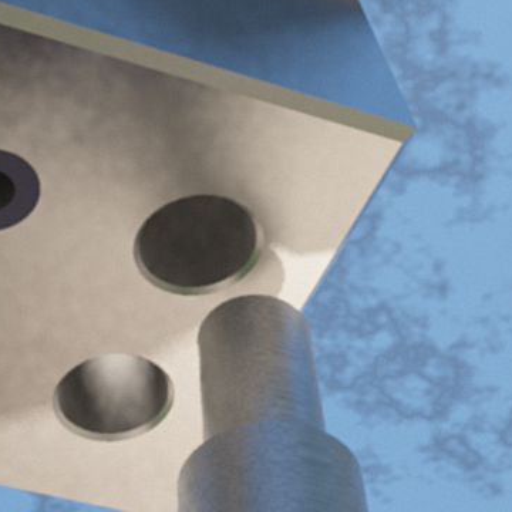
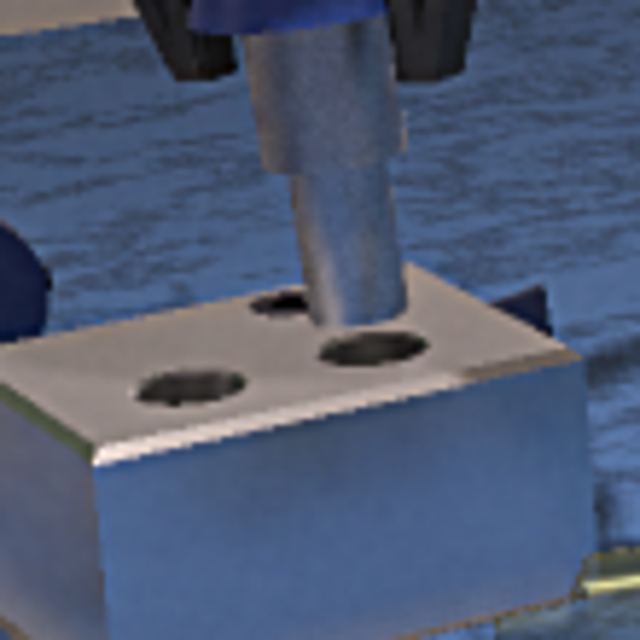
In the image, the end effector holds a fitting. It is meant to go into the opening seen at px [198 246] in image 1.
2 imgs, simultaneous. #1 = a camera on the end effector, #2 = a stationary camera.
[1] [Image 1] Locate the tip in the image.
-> (253, 334)
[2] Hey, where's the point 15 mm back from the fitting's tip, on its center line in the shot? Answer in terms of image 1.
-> (264, 439)
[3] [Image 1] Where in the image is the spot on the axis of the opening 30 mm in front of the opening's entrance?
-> (242, 453)
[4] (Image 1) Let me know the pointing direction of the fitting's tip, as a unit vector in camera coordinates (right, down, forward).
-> [0.01, -0.52, 0.85]
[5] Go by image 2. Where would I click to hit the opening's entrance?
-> (371, 348)
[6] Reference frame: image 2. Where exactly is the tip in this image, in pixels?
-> (360, 315)
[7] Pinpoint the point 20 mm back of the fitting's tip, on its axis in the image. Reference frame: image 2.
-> (336, 164)
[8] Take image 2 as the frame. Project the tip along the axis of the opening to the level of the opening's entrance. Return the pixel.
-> (364, 369)
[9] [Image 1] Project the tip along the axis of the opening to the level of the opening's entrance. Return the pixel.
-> (242, 290)
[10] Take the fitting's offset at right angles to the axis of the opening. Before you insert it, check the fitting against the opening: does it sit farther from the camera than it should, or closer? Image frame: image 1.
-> Farther
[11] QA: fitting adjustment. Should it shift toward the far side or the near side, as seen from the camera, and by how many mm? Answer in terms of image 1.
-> Near side, 8 mm
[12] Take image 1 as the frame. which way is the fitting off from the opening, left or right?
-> right
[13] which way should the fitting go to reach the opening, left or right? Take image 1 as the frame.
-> left
